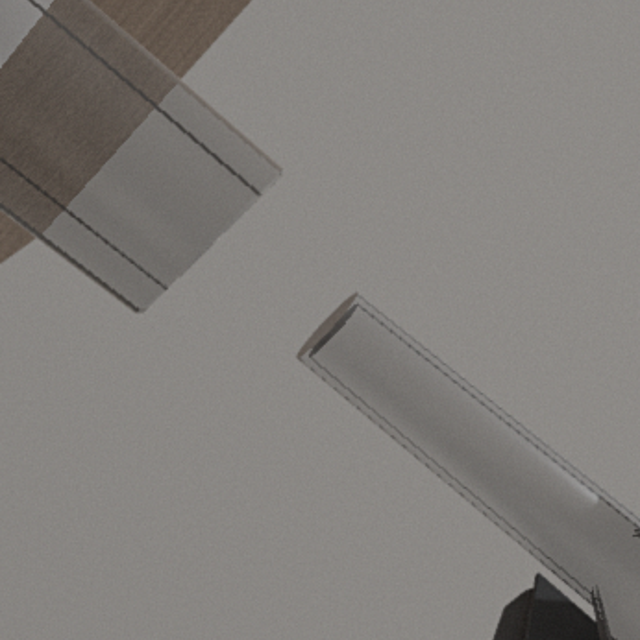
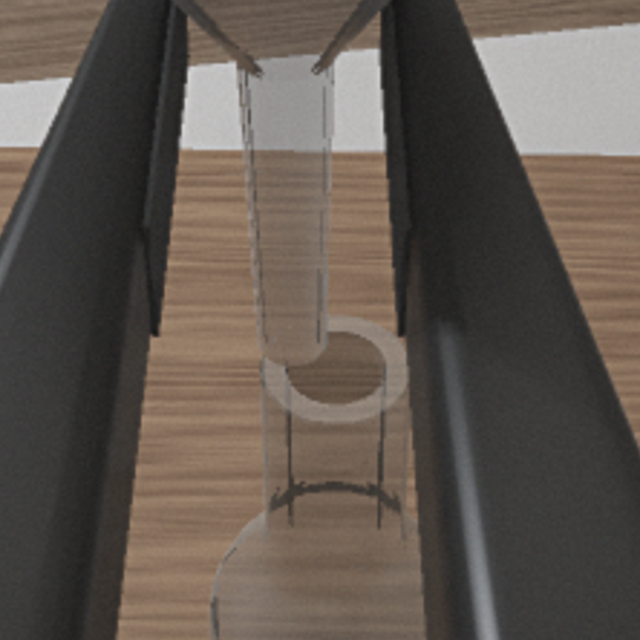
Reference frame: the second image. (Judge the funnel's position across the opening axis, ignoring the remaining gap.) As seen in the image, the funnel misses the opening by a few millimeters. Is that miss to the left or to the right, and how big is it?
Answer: To the left, 5.6 mm
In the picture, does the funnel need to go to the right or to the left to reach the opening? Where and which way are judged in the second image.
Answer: It needs to go to the right.
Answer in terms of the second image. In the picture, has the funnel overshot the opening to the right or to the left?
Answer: It has overshot to the left.
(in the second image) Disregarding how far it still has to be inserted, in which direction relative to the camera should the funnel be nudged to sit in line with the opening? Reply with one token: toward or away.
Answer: away
